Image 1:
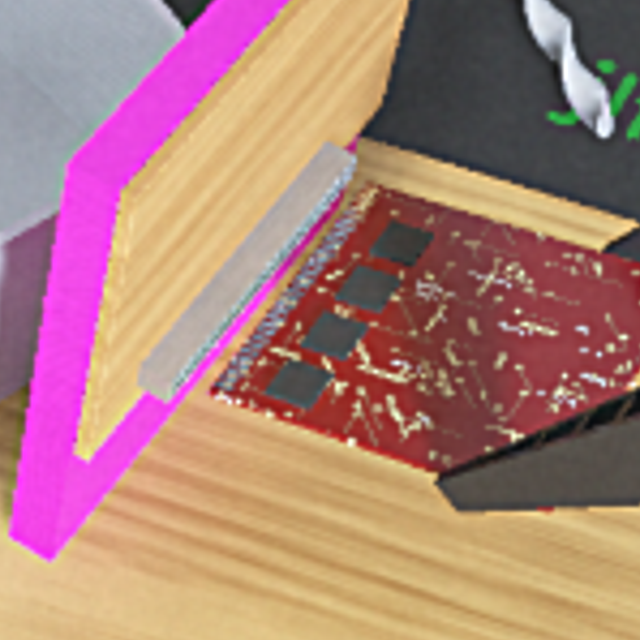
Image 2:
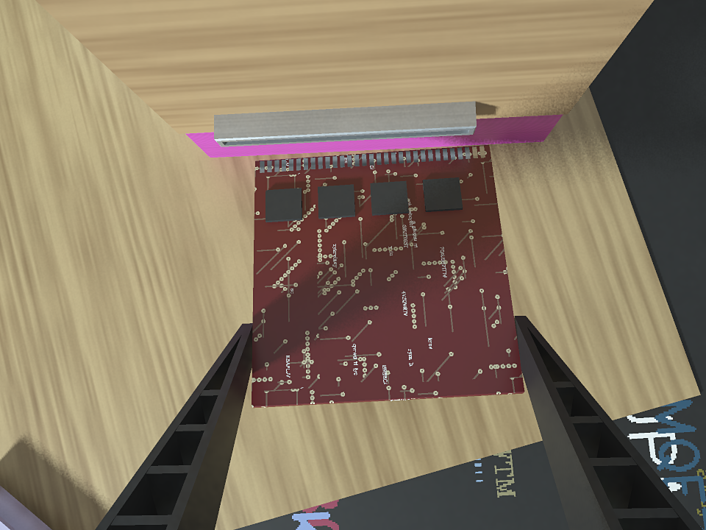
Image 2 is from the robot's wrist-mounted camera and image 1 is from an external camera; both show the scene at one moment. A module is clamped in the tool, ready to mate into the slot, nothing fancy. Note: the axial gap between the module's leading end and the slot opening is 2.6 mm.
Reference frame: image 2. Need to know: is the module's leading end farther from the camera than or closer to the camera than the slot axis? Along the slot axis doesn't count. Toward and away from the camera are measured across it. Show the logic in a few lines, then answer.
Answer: Image 2: leading end at [371, 154], slot at [344, 137]
Image 1: leading end at [290, 284], slot at [266, 276]
Let g be the gap along the axis, d the offset away from image 2's camera, and s the offset to the right in image 2
s ≈ 7.2 mm
In image 2 it looks 4.5 mm out along the axis: 0.95 g + 0.32 d - 0.01 s = 4.5
In image 1 it looks -0.9 mm across the axis (down is positive): 0.66 d - 0.75 s = -0.9
Solving: g = 2.5 mm, d = 6.8 mm
=> farther
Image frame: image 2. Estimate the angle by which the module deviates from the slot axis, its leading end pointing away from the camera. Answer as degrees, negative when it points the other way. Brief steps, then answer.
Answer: If it were straight, the module would be seen about 73° from end-on
It's seen about 59° from end-on
Its tail end leans 73 - 59 = 14° closer to the camera, so its leading end points farther from the camera
=> 14
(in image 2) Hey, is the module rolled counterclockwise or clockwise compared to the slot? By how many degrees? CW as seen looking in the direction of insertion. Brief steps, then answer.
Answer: Across its leading end, its midline runs from [259, 161] to [484, 146]
Matched to the slot, that would run from [260, 163] to [485, 144]
So it's rolled about 1° clockwise
=> clockwise, 1°
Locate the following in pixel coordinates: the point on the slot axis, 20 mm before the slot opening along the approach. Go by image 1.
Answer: [359, 328]
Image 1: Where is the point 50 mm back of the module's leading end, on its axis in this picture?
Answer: [536, 364]
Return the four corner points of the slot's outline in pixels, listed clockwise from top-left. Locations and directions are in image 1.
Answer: [351, 168], [349, 177], [174, 392], [176, 383]
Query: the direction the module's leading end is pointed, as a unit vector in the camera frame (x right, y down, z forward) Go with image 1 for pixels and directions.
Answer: [-0.83, -0.24, 0.49]
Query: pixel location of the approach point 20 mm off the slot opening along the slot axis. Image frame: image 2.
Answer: [346, 212]
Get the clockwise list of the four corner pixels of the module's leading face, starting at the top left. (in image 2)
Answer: [259, 160], [485, 144], [484, 147], [260, 163]
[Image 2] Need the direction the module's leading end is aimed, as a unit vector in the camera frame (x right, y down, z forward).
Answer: [-0.04, -0.93, 0.36]
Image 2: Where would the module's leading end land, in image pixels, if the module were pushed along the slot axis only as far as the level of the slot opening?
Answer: [371, 144]
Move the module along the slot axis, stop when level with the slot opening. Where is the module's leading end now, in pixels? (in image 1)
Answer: [278, 278]
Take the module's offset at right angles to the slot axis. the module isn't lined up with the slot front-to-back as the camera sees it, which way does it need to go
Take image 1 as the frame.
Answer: forward, toward the camera
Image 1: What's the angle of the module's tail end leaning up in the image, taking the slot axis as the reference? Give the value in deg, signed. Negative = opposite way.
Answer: 11
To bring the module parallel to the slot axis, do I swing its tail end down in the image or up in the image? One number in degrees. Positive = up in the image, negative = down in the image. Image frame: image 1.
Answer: -11
